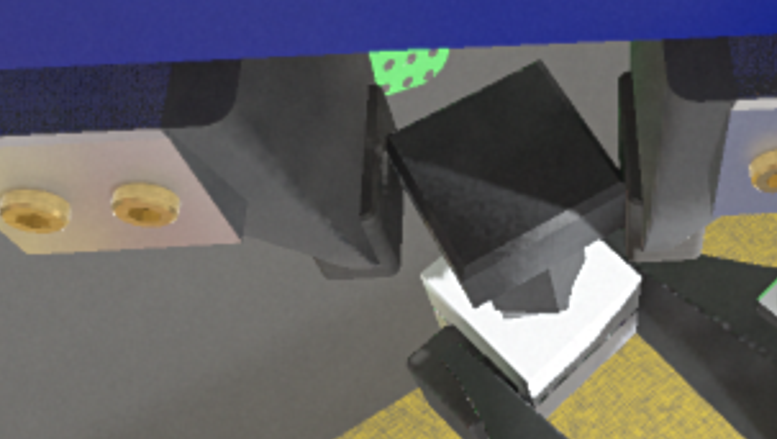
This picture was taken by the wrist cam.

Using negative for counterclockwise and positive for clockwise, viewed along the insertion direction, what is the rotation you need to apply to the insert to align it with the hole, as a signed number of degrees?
-14°

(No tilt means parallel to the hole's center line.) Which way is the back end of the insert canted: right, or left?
It's canted left.

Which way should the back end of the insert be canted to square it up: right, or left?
It should be canted right.

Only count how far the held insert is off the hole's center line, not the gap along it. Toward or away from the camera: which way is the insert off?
Toward the camera

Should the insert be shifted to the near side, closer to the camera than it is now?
No
